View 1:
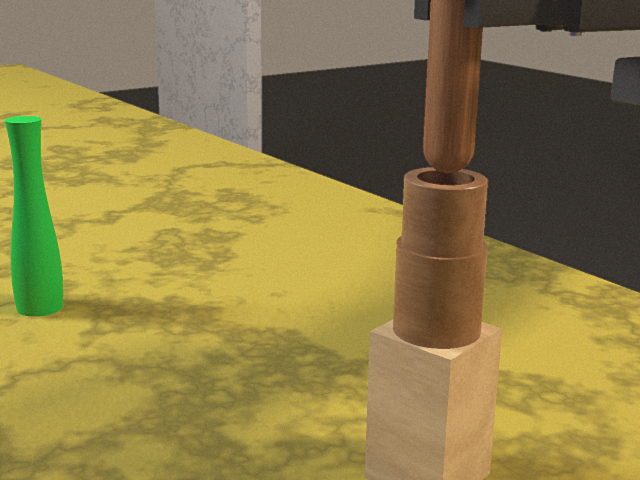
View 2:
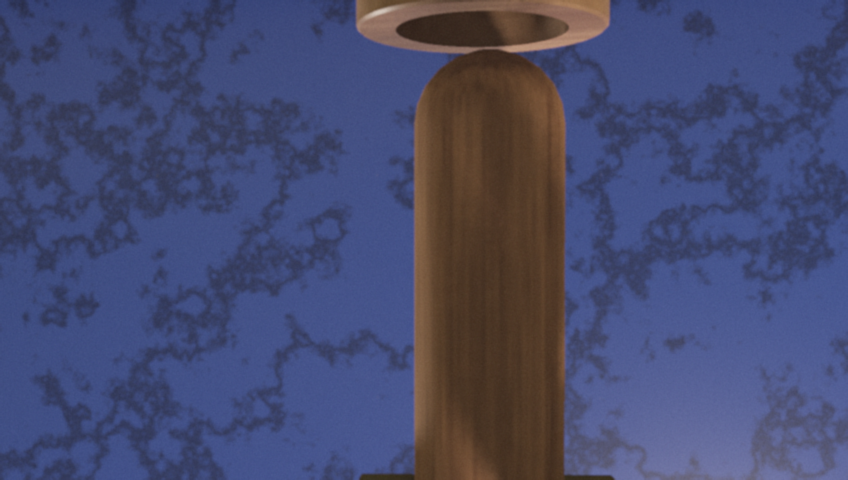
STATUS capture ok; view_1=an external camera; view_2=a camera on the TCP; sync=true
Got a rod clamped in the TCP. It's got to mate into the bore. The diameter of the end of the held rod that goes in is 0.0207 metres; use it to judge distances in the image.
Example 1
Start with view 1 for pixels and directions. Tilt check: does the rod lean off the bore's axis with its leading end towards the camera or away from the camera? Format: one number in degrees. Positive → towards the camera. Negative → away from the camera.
0
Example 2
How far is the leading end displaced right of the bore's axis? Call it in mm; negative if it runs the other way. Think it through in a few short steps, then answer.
Leading end at (447, 171), bore at (445, 177)
Gap along the axis ≈ 2.8 mm
Pushed straight in, it lands at (446, 178)
Its miss has a component of 1.1 px right
Scale that way ≈ 2.45 px/mm
Offset = 1.1 / 2.45 = 0.4 mm
Answer: 0.4
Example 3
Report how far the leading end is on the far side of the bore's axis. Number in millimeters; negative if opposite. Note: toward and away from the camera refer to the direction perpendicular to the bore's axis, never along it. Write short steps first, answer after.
View 1: leading end at (447, 171), bore at (445, 177)
View 2: leading end at (489, 51), bore at (481, 30)
Let g be the gap along the axis, d the offset away from view 1's camera, and s the offset to the right in view 1
s ≈ 0.4 mm
In view 1 it looks 2.4 mm out along the axis: 0.97 g + 0.26 d = 2.4
In view 2 it looks 1.1 mm across the axis (right is positive): -0.69 d + 0.72 s = 1.1
Solving: g = 2.8 mm, d = -1.2 mm
Answer: -1.2
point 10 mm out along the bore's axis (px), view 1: (447, 153)
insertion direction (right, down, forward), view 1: [-0.02, 0.94, 0.33]
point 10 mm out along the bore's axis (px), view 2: (481, 104)
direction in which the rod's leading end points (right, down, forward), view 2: [0.00, -1.00, -0.02]
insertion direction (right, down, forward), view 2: [0.00, -1.00, -0.02]
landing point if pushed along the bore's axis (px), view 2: (489, 31)
